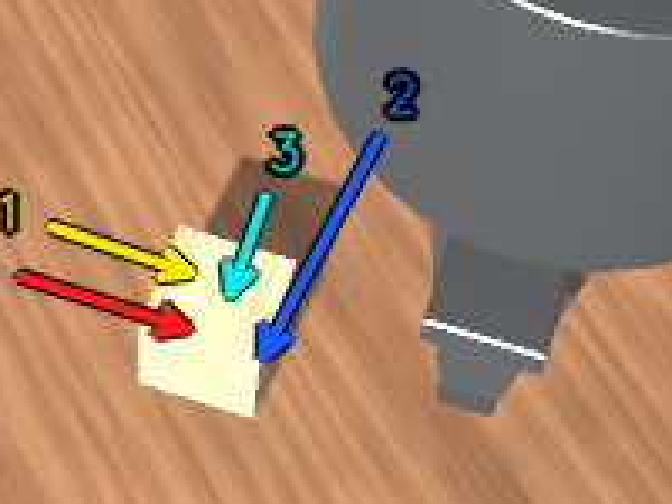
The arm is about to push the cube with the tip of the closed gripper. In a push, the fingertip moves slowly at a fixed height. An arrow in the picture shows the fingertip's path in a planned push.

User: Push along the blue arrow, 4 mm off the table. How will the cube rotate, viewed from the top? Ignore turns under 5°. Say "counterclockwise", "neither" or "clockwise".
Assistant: clockwise
